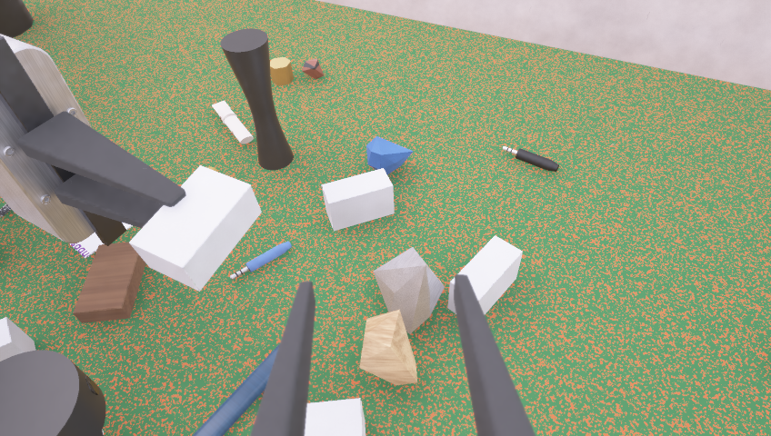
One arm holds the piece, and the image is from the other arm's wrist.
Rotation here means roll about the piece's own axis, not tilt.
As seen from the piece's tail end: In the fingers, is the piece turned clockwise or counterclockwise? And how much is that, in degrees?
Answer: clockwise, 6°
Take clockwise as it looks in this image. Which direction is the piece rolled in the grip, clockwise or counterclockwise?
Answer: counterclockwise
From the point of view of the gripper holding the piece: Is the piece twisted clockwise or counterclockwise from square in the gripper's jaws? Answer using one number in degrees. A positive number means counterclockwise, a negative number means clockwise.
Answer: -6
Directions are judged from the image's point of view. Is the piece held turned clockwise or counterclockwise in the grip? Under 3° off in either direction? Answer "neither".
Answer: counterclockwise
